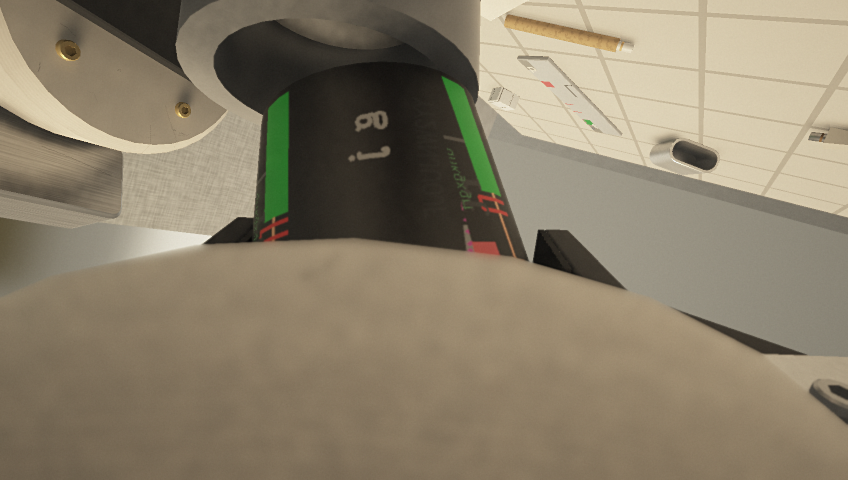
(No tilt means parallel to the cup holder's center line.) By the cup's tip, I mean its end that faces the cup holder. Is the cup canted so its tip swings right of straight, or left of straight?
Left
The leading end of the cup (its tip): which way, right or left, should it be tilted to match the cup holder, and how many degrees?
Right, 10°
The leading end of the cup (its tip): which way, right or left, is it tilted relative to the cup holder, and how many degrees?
Left, 10°
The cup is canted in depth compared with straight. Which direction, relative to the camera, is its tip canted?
Away from the camera
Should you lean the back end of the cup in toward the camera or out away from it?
away
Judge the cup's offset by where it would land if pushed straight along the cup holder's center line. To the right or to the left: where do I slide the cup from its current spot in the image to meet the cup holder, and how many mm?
To the left, 8.4 mm
